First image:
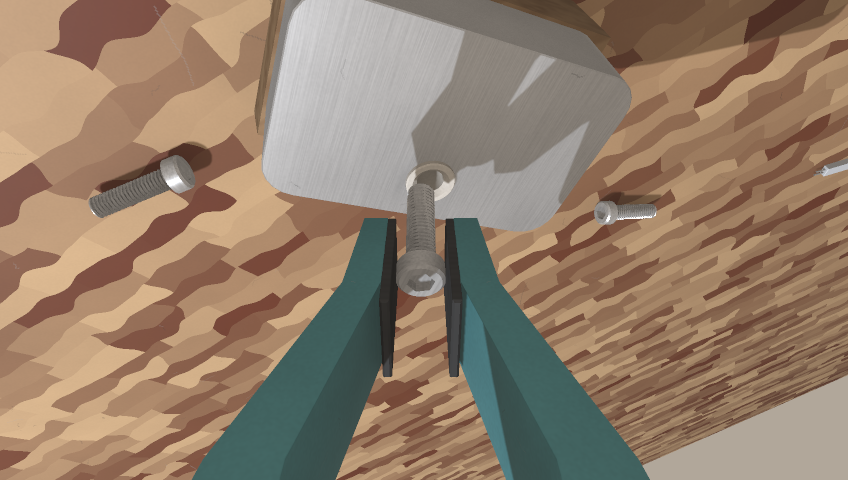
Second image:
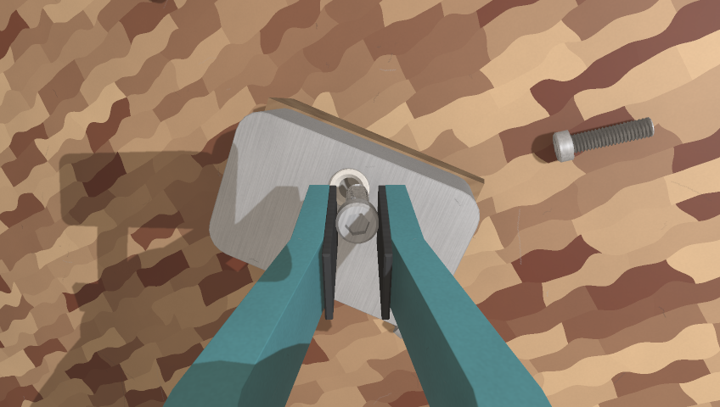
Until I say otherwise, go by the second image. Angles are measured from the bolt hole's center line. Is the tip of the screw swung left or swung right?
It's swung left.

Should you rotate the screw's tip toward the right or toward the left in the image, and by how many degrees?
Toward the right, 9°

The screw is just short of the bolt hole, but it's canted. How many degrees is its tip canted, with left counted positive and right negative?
+9°

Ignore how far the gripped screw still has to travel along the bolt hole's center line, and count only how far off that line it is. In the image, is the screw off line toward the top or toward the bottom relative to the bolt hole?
Toward the bottom

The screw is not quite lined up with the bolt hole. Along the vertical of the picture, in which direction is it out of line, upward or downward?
Downward

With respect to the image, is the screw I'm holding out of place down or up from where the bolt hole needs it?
down

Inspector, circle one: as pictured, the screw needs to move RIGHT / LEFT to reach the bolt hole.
Left

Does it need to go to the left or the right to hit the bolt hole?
left

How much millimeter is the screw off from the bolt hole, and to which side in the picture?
3.8 mm to the right
